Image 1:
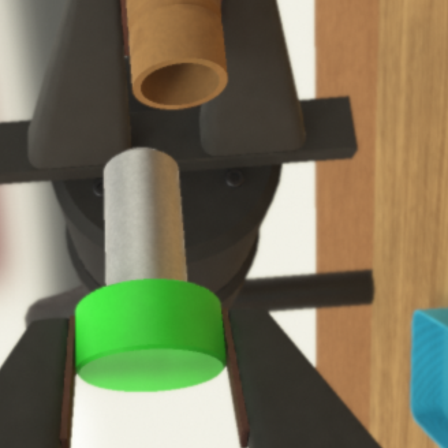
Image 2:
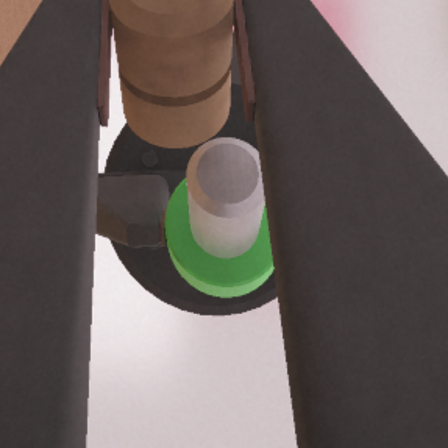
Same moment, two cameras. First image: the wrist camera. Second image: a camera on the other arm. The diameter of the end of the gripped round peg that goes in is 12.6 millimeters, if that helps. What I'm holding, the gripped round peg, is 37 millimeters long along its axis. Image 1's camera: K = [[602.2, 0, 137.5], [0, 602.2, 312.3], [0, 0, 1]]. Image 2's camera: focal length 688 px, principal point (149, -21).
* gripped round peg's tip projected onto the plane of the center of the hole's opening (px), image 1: (136, 103)
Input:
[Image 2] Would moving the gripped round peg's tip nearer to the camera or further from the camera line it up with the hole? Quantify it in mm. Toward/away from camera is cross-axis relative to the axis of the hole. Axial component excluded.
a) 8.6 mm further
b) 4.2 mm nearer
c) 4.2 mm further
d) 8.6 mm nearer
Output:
c
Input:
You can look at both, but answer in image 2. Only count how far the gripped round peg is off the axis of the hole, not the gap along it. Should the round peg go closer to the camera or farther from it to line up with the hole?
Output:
Farther
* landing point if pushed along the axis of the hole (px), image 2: (229, 127)
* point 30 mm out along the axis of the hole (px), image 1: (195, 261)
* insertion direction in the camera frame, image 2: [-0.05, -0.75, -0.66]
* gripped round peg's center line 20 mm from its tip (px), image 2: (225, 211)
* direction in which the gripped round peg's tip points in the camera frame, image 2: [-0.07, -0.57, -0.82]
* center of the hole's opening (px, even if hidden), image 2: (176, 103)
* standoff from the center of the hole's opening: 11.4 mm
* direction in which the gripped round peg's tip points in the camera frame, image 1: [-0.04, -0.92, 0.39]
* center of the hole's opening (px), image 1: (179, 85)
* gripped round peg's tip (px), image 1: (140, 165)
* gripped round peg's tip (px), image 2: (227, 172)
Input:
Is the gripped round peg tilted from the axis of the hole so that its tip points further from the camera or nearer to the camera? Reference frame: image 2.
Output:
nearer
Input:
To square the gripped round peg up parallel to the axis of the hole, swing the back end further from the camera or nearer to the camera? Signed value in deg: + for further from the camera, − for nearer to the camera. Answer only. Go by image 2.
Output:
-14
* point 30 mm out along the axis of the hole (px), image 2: (180, 210)
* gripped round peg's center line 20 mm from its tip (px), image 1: (146, 270)
